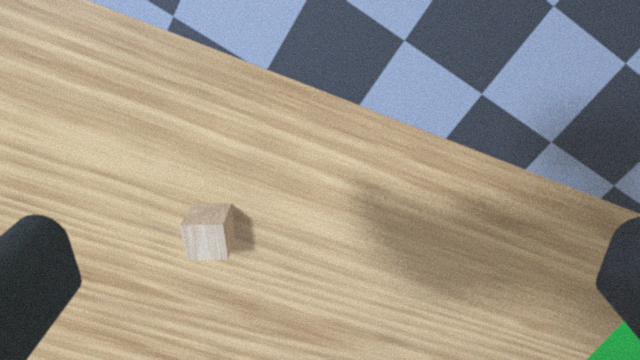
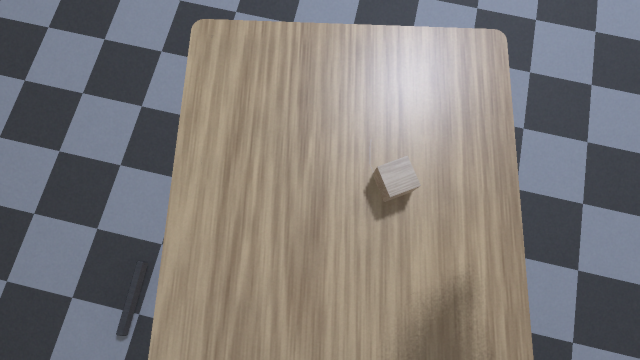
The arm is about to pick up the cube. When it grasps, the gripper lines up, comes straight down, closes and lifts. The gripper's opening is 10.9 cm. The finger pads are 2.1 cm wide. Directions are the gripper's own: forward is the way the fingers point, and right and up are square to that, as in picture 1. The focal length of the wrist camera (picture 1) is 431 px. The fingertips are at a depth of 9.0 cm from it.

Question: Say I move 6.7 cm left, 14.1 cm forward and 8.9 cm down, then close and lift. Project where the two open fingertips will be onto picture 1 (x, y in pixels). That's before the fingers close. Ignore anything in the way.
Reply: (122, 230) and (305, 231)

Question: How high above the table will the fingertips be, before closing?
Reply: 0.5 cm

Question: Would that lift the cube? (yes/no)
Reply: yes
